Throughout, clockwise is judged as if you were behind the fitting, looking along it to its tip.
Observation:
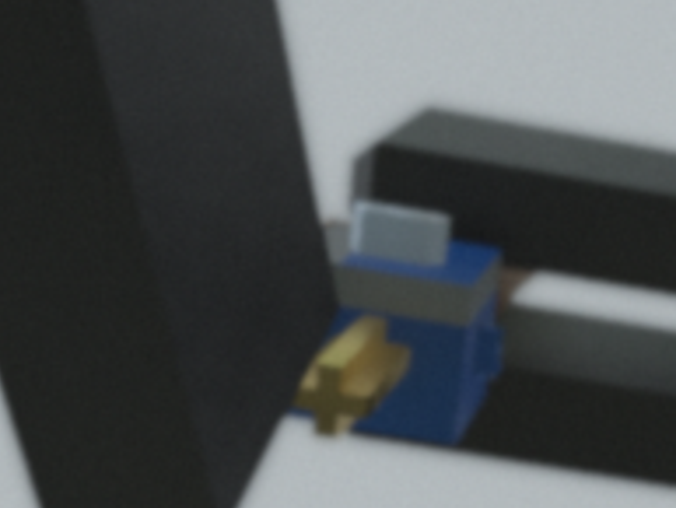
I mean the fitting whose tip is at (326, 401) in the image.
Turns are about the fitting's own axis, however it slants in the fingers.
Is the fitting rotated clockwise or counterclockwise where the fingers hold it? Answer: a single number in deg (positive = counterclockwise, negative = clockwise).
0
